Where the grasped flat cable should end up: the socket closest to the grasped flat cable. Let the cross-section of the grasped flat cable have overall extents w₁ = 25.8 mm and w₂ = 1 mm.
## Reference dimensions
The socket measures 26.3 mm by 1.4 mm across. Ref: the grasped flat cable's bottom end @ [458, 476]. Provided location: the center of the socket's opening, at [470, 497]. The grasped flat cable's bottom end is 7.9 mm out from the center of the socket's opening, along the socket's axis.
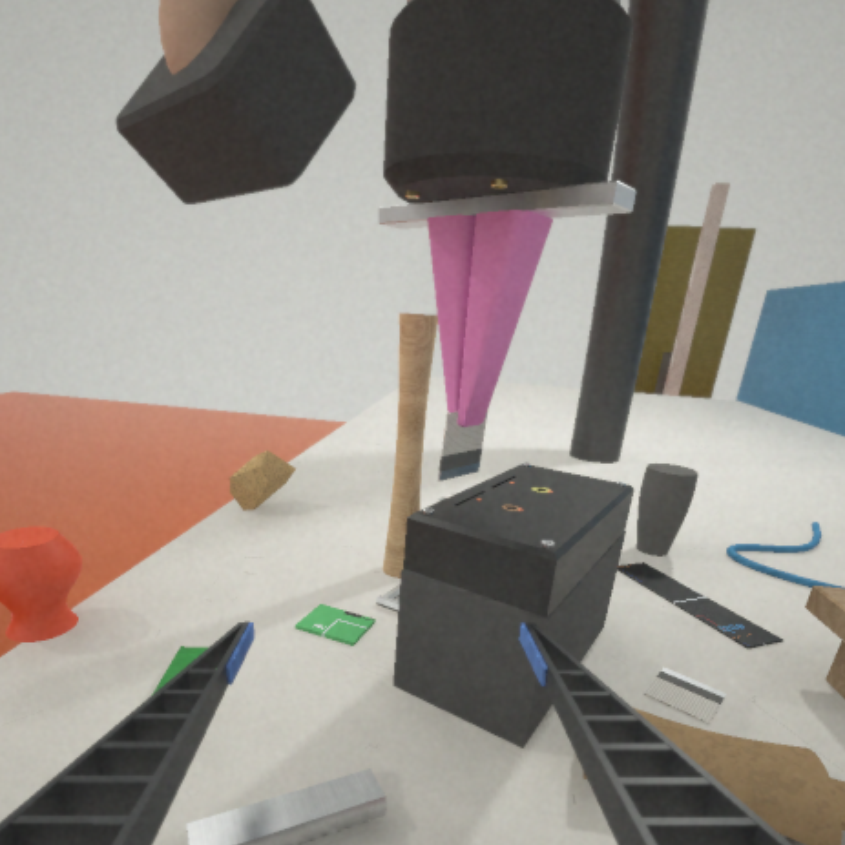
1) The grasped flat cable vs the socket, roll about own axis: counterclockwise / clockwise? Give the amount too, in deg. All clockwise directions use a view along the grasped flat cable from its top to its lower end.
Clockwise, 9°

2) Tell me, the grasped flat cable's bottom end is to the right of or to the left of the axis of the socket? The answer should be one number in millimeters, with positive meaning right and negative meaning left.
-5.5

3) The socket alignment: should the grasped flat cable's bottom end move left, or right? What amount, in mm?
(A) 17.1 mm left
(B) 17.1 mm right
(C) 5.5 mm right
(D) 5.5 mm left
C

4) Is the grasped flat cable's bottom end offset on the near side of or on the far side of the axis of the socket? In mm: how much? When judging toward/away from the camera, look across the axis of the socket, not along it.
Hard to tell from this view: probably between 5.0 mm to the near side and 6.0 mm to the far side. A closer look or another angle would help.

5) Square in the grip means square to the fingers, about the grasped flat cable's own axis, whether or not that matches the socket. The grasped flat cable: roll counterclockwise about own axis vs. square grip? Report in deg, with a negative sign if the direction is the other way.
0
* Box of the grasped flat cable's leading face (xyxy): [437, 471, 478, 481]
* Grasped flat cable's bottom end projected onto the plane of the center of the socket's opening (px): [456, 494]
